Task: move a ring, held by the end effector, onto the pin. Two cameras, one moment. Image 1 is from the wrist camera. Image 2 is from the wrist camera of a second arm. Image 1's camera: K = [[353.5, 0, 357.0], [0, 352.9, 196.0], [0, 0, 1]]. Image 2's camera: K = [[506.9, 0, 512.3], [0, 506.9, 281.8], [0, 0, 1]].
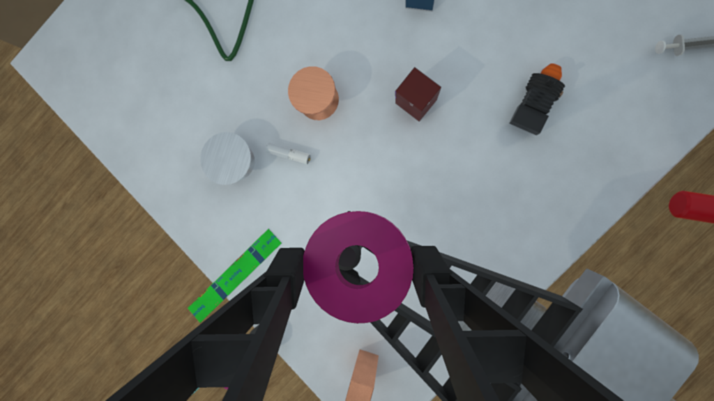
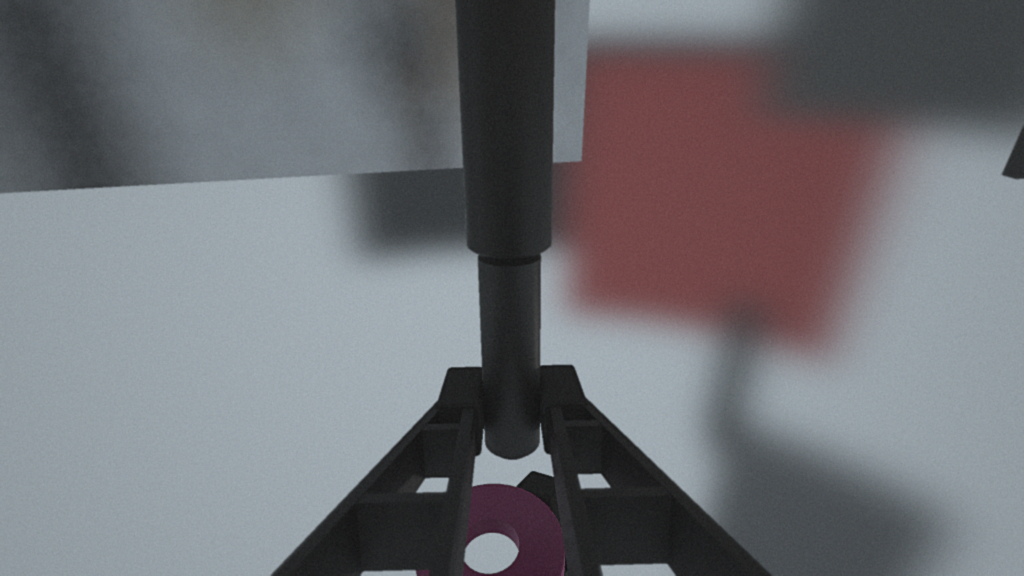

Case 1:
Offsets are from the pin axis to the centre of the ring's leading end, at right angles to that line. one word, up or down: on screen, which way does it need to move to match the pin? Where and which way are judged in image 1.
down
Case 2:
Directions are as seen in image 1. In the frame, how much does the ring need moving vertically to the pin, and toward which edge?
2.8 mm, toward the bottom edge
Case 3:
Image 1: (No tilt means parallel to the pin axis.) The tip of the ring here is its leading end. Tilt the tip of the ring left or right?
Left
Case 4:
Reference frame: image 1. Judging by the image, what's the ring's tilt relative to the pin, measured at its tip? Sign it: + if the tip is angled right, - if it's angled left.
7°
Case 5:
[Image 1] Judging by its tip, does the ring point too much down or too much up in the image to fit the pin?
down
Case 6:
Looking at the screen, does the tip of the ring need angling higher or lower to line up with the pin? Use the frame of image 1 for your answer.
Higher
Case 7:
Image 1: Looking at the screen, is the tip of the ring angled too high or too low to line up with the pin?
Too low
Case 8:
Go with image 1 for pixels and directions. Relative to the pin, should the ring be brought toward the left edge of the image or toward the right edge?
It should be brought toward the left edge.
